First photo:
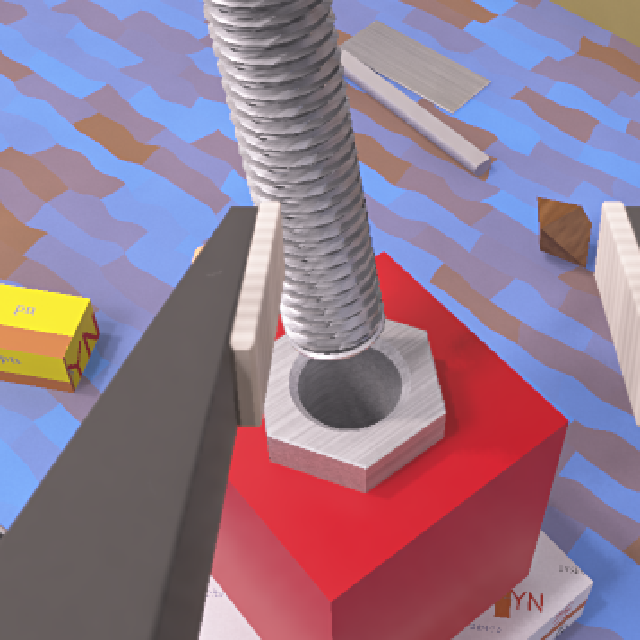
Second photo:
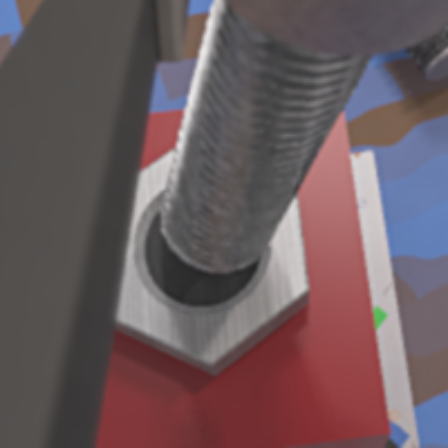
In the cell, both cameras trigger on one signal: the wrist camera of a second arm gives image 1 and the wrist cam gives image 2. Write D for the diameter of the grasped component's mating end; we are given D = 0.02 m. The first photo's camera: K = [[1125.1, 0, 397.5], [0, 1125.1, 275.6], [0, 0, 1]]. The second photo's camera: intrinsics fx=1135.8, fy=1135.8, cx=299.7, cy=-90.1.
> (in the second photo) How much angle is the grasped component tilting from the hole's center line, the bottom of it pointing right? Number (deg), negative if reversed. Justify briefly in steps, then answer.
Bottom at (218, 215)
50 mm back along its center line: (268, 90)
If it were straight, that would be at (192, 103)
The difference has a component of 76.2 px right
At about 7.71 px/mm, that's 76.2 / 7.71 = 9.9 mm
Its rear end leans asin(9.9 / 50) = 11° that way, so its bottom points left
Answer: -11
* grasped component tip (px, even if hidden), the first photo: (335, 326)
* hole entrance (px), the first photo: (349, 380)
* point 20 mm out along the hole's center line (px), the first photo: (349, 319)
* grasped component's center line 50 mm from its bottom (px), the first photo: (290, 110)
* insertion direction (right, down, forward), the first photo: [-0.03, 0.65, 0.76]
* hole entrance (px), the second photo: (202, 243)
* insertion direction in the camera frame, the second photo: [0.00, 0.52, 0.85]
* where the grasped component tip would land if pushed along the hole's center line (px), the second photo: (223, 238)
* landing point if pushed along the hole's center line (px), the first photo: (336, 369)
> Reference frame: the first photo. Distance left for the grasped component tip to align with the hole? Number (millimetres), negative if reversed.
-2.6
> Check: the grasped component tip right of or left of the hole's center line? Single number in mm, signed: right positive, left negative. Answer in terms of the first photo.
-2.6
